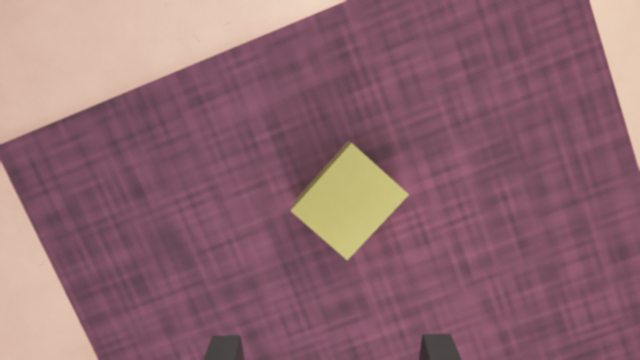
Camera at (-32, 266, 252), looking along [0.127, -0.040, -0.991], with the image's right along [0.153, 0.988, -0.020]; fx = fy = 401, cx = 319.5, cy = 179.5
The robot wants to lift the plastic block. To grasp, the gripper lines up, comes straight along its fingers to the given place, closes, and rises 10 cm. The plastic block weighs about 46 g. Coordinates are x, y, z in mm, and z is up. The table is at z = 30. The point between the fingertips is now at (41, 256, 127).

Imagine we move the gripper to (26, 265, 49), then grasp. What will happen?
It slips out as the fingers close.

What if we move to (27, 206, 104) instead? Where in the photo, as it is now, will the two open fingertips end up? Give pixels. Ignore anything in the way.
(123, 300) and (273, 299)

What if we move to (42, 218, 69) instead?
(189, 296) and (311, 295)
